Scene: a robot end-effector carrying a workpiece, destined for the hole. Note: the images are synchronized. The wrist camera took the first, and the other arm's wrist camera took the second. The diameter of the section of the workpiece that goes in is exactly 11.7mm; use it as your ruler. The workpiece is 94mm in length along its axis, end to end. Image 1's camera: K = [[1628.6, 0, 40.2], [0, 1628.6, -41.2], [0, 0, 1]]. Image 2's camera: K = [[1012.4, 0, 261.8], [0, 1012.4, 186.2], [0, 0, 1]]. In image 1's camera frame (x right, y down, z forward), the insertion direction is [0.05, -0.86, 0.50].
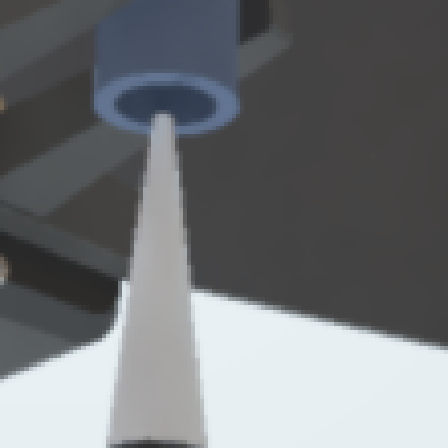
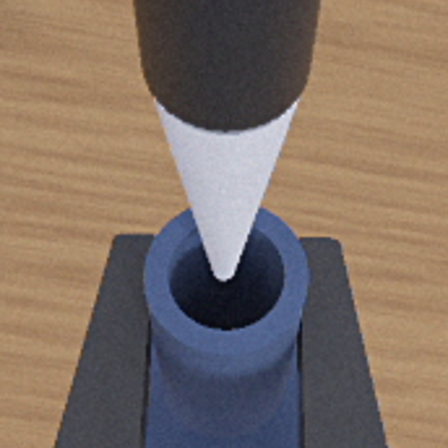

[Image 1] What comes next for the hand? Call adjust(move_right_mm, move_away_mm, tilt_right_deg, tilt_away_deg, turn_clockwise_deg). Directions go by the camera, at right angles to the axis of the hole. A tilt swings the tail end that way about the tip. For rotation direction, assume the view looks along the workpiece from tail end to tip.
adjust(0.3, 0.1, 0, 0, 0)
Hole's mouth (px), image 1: [165, 105]
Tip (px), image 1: [163, 118]
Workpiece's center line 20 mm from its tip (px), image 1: [160, 271]
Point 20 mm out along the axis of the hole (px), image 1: [163, 257]
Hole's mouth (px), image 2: [226, 274]
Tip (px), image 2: [223, 269]
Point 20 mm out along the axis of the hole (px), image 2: [228, 197]
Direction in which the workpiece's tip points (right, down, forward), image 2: [-0.04, 0.44, 0.90]
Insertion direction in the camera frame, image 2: [-0.04, 0.44, 0.90]
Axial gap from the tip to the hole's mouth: 1.8 mm
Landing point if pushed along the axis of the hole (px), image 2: [223, 275]
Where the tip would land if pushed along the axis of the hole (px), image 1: [163, 105]
